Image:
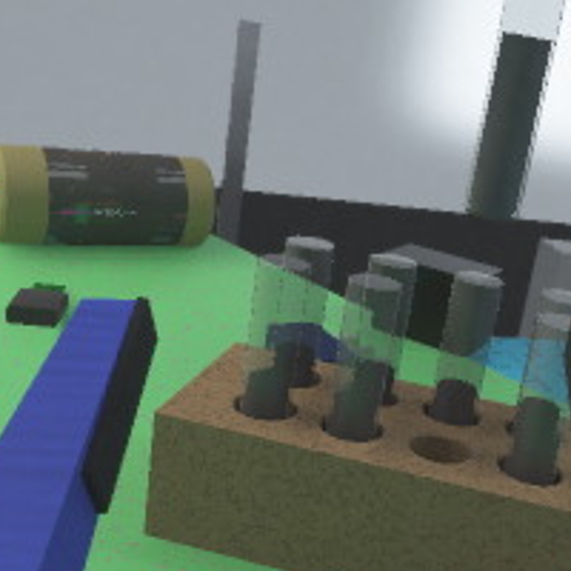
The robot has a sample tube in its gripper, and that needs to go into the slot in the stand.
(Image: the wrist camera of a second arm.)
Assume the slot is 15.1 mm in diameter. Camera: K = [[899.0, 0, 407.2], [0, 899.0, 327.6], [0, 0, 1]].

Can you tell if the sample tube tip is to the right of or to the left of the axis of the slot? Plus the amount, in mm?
1 mm right
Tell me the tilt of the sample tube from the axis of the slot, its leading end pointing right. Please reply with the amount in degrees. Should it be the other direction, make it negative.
0
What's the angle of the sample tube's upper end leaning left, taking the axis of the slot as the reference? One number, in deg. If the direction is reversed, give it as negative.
0
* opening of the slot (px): (439, 447)
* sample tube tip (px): (490, 214)
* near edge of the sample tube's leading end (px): (489, 219)
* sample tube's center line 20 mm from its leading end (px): (509, 125)
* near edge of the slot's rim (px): (437, 461)
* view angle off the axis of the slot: 64 deg
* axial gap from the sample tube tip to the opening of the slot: 59 mm
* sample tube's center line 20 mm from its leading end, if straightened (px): (508, 125)
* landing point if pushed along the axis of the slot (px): (443, 448)
